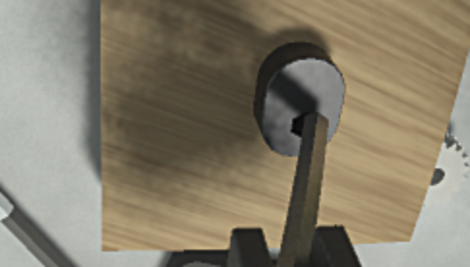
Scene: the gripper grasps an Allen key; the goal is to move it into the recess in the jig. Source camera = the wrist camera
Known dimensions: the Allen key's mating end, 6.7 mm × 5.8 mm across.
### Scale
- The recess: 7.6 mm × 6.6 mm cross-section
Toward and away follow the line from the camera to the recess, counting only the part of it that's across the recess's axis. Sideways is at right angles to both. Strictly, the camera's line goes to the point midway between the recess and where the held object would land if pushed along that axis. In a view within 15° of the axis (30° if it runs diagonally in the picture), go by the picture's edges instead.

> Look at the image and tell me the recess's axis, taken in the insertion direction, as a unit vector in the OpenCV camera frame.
[-0.03, -0.55, 0.83]
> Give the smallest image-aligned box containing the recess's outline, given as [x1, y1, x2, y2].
[290, 112, 317, 137]
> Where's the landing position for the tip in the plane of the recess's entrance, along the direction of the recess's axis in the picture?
(312, 115)
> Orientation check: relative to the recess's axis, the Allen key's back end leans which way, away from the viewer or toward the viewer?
Toward
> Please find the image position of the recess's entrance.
(303, 125)
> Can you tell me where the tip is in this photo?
(316, 123)
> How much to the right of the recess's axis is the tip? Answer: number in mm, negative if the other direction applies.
3
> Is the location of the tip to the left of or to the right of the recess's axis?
Right
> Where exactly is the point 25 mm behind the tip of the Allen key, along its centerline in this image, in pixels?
(307, 179)
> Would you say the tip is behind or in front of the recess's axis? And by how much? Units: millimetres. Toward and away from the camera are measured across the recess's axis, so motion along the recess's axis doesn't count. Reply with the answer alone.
1 mm in front
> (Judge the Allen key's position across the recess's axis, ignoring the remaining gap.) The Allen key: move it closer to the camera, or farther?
Farther
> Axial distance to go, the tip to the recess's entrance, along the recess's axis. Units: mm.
4 mm
